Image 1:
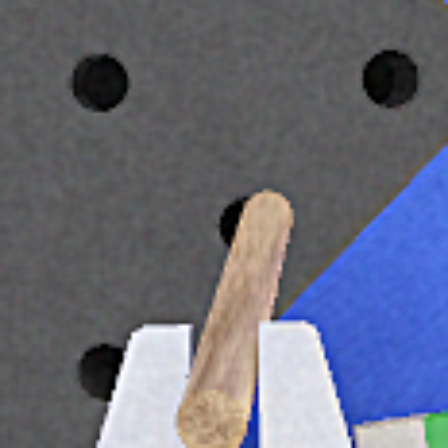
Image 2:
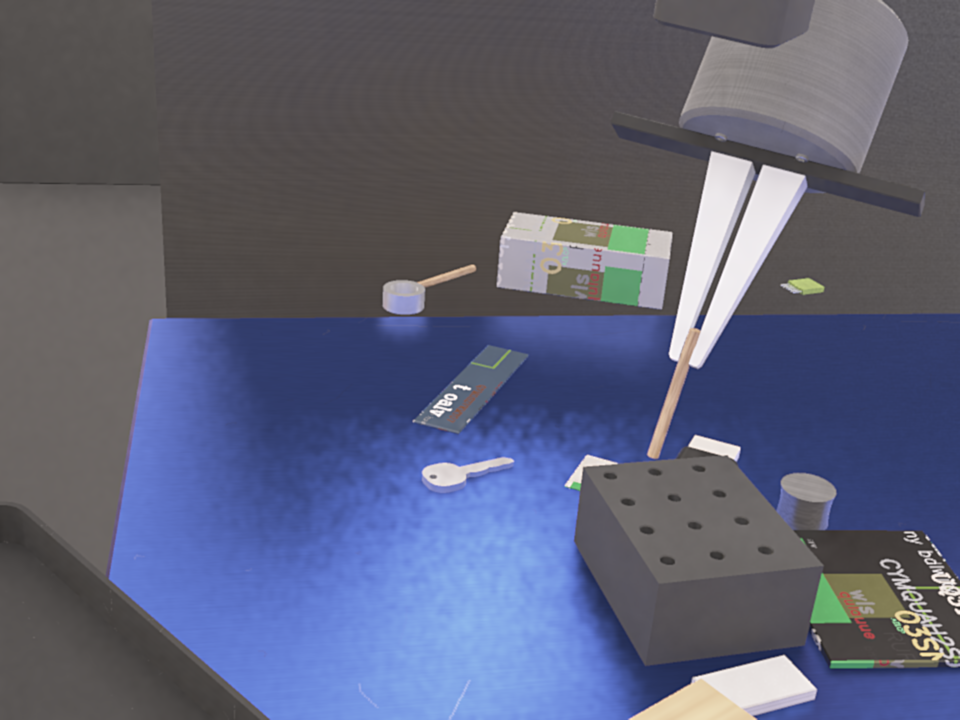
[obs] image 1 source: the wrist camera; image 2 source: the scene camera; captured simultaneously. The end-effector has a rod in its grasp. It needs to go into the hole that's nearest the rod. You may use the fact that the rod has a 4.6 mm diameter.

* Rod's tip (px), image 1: [267, 215]
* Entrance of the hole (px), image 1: [248, 226]
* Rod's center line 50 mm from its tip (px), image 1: [220, 387]
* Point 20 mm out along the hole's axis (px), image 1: [256, 243]
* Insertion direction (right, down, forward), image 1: [-0.06, -0.02, 1.00]
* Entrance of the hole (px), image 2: [655, 471]
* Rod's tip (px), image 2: [652, 455]
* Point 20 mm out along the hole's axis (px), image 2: [661, 430]
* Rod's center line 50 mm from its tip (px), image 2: [689, 346]
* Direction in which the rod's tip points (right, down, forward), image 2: [-0.25, 0.91, 0.34]
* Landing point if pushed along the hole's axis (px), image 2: [650, 472]
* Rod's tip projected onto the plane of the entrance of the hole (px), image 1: [263, 210]
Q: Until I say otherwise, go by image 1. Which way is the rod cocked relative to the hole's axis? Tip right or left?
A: Right
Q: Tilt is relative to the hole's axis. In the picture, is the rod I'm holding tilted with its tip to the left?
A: No
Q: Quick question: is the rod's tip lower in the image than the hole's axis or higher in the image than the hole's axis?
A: Higher
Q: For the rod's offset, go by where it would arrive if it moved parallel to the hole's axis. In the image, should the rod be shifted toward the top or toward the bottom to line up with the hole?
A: Toward the bottom
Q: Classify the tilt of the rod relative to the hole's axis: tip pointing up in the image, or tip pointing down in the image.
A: Up
